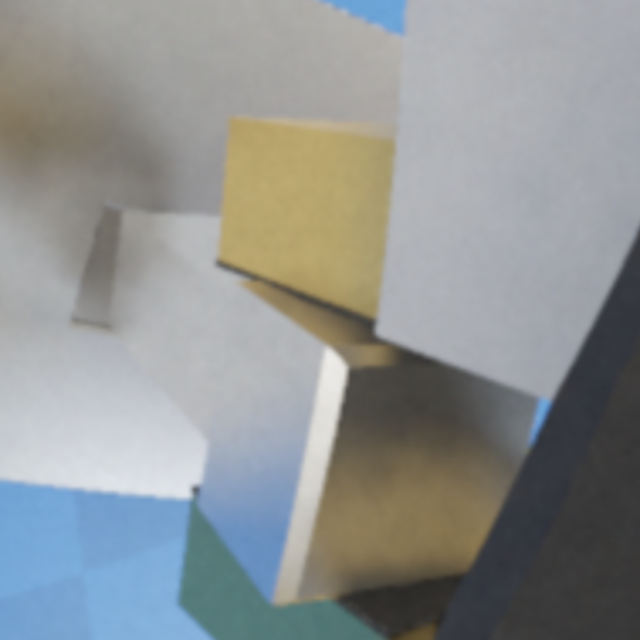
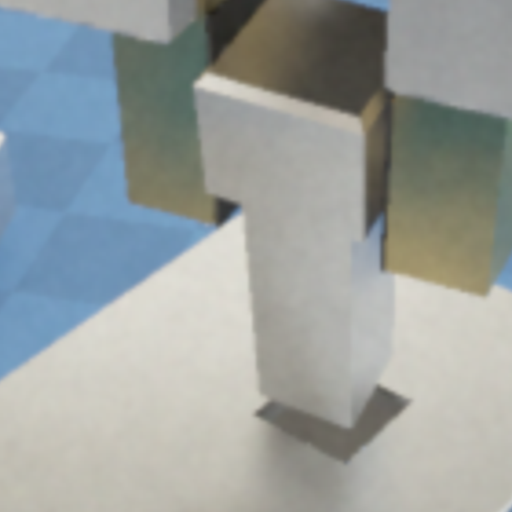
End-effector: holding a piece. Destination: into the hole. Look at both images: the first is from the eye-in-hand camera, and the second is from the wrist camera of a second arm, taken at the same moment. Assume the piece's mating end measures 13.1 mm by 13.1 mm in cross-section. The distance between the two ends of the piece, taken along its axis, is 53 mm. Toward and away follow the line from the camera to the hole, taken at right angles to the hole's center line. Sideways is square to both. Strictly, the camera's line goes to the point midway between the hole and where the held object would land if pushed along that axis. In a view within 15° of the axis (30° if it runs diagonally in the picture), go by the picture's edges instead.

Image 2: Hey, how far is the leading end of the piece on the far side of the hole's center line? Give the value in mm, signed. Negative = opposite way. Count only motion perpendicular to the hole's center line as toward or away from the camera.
2
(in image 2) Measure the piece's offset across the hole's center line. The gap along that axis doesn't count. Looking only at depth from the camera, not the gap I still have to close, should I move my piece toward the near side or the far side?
Toward the near side.
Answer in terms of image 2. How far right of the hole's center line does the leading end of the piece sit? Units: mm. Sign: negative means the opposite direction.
-1
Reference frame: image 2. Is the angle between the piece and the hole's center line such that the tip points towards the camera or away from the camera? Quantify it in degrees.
11° away
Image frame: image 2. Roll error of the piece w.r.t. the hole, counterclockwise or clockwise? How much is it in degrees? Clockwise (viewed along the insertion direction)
12° counterclockwise
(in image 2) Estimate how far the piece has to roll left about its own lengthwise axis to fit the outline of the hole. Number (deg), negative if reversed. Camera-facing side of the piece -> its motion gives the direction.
12
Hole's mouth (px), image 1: [142, 277]
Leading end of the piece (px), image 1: [171, 270]
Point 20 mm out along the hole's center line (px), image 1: [237, 322]
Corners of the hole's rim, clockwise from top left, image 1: [108, 207], [207, 232], [174, 342], [74, 323]
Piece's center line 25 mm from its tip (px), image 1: [260, 343]
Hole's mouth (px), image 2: [333, 407]
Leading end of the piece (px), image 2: [326, 375]
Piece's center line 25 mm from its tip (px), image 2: [323, 241]
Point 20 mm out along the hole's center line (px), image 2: [336, 286]
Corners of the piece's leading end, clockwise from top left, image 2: [303, 324], [393, 355], [351, 429], [259, 394]
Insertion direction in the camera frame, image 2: [0.01, 0.77, 0.64]
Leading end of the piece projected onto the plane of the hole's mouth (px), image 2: [326, 397]
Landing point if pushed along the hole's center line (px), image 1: [154, 263]
